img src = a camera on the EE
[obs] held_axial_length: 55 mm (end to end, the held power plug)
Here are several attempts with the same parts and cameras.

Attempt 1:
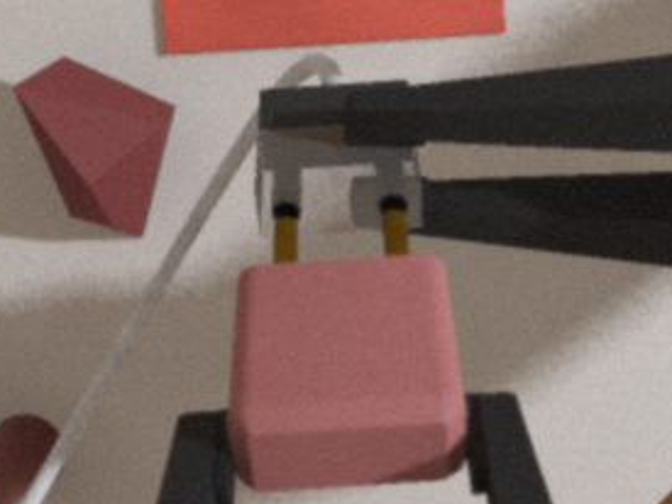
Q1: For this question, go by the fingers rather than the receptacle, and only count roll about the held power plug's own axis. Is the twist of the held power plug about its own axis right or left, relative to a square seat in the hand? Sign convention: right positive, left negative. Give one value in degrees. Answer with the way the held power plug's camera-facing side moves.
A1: 0

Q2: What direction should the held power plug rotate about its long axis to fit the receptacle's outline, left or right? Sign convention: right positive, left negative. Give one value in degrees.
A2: 0

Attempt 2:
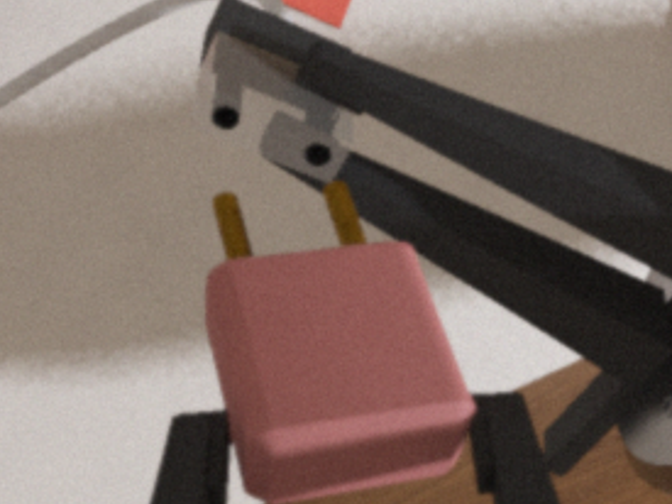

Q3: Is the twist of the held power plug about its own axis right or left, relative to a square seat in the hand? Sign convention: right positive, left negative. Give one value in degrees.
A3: 10

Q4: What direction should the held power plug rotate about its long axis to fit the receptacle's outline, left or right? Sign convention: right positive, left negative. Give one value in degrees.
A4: 21

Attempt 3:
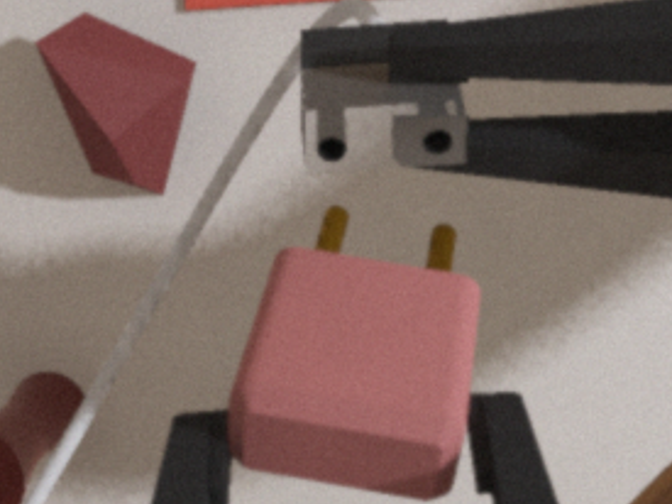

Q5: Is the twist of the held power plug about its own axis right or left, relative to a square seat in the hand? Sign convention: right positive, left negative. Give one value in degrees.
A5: 9

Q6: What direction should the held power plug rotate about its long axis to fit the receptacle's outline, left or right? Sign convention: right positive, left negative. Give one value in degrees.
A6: -9

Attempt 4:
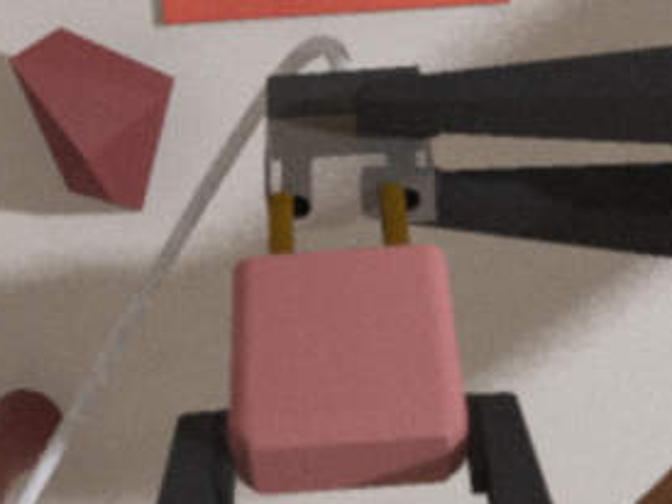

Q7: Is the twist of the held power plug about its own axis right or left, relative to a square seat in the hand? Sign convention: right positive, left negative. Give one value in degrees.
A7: 0

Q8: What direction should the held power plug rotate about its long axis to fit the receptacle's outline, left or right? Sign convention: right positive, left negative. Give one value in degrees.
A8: 0

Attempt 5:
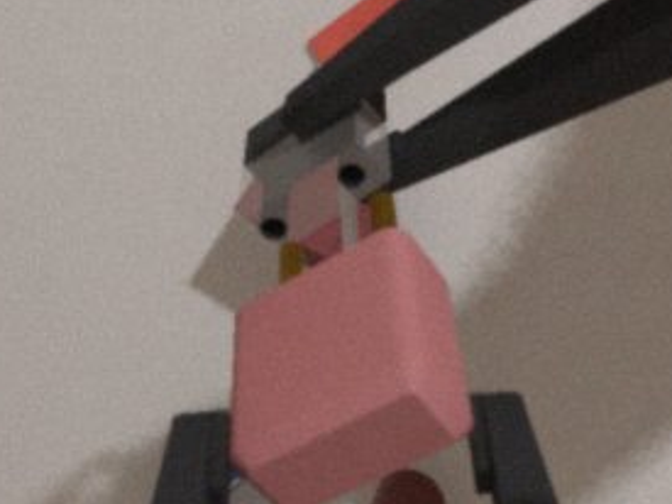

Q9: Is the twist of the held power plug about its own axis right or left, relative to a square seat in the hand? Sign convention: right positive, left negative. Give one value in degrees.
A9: -29

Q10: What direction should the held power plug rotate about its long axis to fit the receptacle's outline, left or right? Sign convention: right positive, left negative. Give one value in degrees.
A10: -6

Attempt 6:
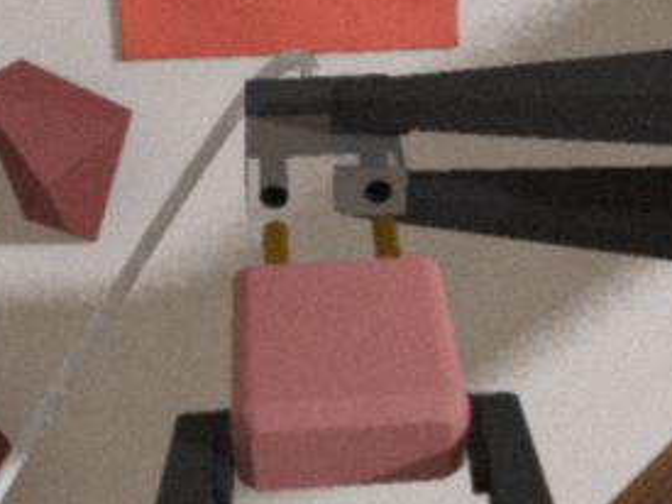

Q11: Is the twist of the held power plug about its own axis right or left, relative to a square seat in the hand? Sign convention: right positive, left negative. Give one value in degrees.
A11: 3

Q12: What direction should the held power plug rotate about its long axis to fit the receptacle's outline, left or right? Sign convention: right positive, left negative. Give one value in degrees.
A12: 0

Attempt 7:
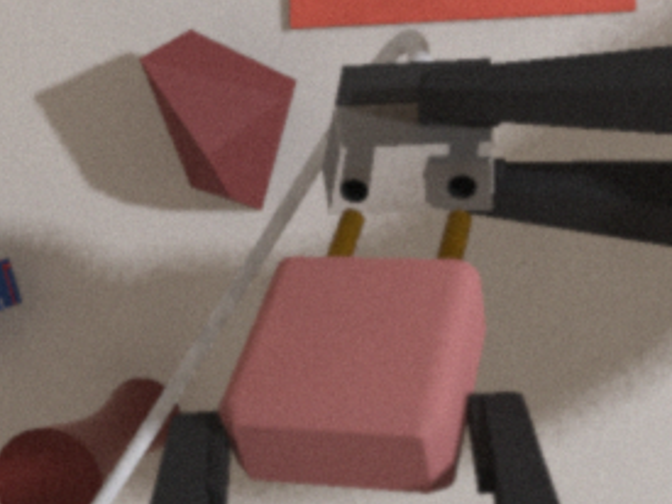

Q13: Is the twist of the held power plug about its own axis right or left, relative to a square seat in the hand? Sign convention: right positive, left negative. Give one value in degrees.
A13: -6

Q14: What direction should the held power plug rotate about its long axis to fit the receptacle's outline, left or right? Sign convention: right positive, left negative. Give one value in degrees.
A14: 3

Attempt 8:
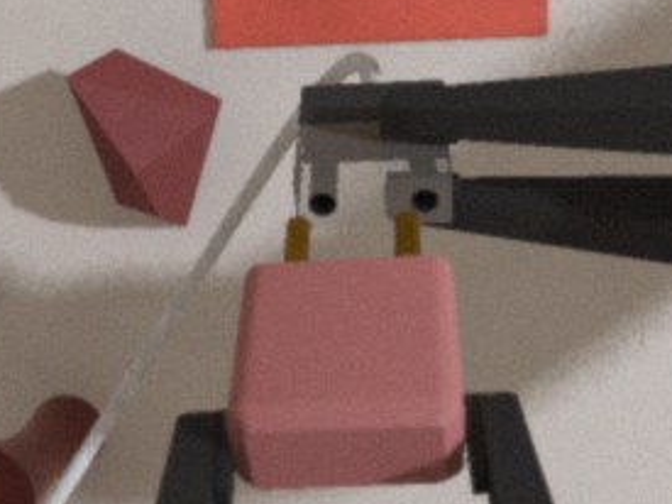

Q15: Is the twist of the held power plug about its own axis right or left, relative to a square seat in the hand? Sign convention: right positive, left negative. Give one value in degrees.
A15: -1

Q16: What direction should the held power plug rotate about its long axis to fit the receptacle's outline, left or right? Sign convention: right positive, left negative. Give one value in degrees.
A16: 1
